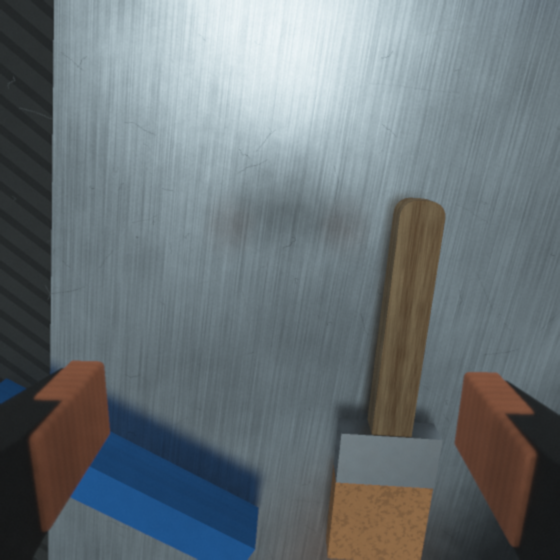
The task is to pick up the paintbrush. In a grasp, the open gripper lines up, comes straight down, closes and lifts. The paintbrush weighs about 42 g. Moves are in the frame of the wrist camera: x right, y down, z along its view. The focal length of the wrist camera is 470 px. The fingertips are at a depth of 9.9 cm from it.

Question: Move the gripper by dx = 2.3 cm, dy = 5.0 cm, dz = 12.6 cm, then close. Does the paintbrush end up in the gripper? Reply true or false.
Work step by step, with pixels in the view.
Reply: Open fingertips: (251, 436) and (406, 441)
Their height above the table: 0.2 cm
Way in: a finger hits the paintbrush at (411, 470).
Answer: false

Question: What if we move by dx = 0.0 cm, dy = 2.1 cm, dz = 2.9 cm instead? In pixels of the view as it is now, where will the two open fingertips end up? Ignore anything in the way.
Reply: (146, 447) and (417, 456)

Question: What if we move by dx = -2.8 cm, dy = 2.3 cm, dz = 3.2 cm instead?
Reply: (50, 449) and (314, 457)
